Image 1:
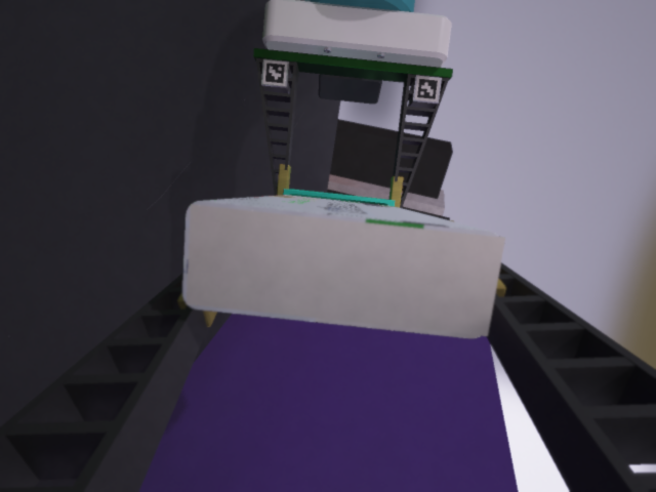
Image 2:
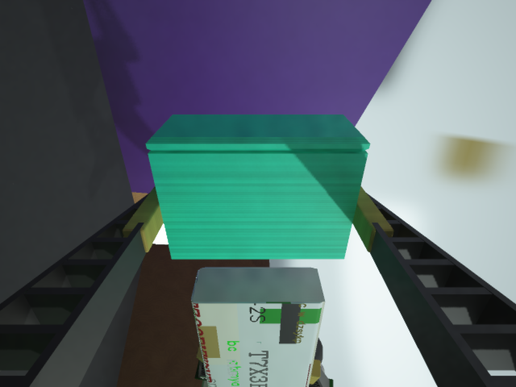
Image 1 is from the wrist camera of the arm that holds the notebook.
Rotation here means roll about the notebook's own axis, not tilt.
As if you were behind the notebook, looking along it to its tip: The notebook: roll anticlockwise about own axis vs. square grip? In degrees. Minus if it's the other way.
-8.6

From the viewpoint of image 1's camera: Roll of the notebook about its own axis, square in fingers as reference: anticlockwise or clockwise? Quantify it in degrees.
8.6 degrees clockwise

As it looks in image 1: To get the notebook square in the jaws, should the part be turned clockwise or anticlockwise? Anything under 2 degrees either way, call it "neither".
anticlockwise
